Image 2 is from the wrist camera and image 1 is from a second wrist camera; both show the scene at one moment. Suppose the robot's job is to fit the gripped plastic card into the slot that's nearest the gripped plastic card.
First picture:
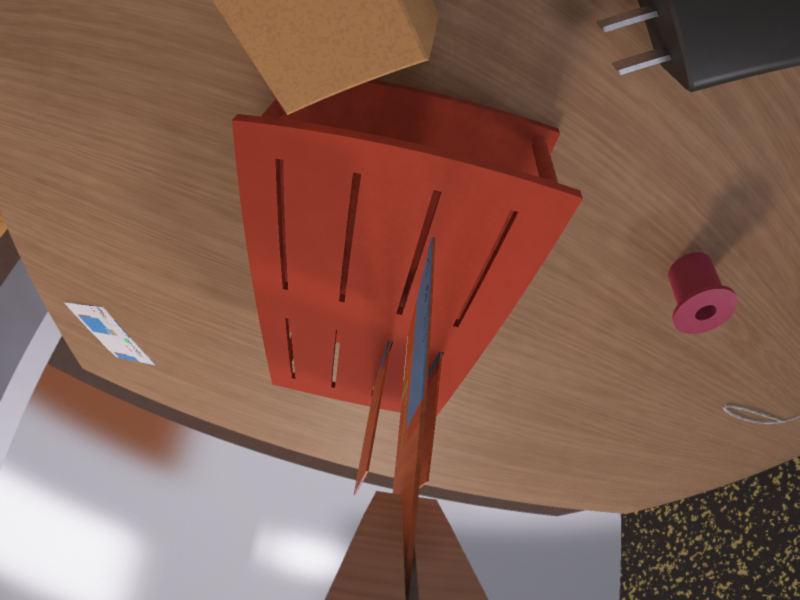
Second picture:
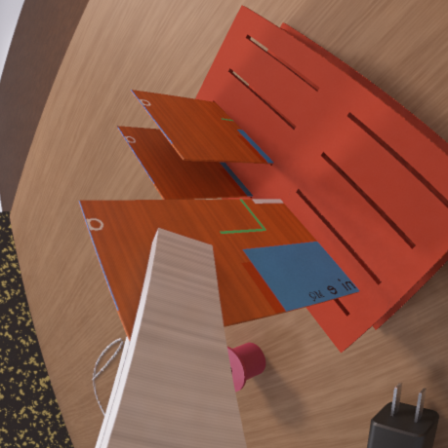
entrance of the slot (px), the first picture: [415, 262]
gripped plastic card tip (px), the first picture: [418, 297]
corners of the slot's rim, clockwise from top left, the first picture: [433, 190], [441, 192], [402, 314], [396, 313]
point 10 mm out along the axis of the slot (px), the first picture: [411, 288]
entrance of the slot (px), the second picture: [337, 234]
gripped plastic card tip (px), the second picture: [317, 241]
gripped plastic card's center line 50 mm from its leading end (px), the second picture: [210, 253]
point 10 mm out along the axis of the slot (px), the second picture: [324, 236]
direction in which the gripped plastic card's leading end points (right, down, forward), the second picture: [0.84, 0.00, 0.54]
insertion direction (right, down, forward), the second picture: [0.76, -0.03, 0.65]
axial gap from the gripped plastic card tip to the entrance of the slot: 1.27 cm
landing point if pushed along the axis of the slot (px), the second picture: [333, 238]
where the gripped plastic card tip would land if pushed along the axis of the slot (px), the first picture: [423, 264]
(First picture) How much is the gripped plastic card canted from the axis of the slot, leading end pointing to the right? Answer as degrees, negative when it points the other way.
-3.1
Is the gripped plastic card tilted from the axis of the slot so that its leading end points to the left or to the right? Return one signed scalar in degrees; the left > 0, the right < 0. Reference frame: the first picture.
3.1
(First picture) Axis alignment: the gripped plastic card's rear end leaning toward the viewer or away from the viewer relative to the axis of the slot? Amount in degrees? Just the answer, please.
away, 7.3 deg
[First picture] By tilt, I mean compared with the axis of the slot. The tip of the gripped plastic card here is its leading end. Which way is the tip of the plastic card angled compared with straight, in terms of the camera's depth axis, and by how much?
Toward the camera, 7.3°
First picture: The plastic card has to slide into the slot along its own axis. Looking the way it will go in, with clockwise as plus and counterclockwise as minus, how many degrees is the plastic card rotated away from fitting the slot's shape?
-4.6°
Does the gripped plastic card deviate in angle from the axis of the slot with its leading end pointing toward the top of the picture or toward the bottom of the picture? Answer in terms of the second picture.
down
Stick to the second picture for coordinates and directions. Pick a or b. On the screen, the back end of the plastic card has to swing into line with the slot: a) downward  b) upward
a
